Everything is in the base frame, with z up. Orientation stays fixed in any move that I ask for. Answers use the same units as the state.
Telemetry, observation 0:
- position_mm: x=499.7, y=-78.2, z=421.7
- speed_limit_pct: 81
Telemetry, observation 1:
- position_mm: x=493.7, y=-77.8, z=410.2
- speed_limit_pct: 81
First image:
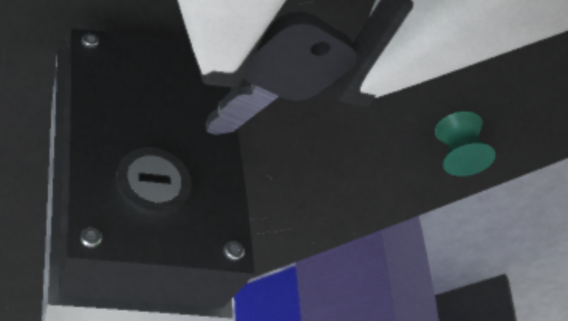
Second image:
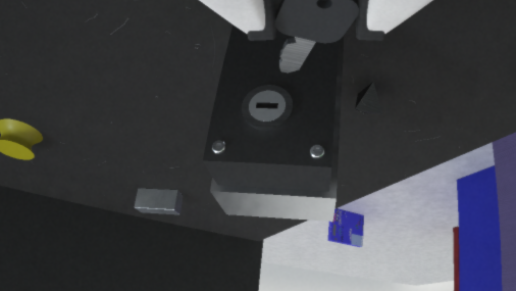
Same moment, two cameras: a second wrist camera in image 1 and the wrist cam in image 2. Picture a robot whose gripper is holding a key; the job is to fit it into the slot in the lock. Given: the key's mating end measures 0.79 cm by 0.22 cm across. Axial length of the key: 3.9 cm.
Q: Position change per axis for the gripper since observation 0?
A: x=-6.0, y=0.4, z=-11.5
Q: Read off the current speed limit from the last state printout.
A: 81%
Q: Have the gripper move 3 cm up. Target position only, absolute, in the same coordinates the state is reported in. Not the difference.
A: x=493.7, y=-77.8, z=440.2
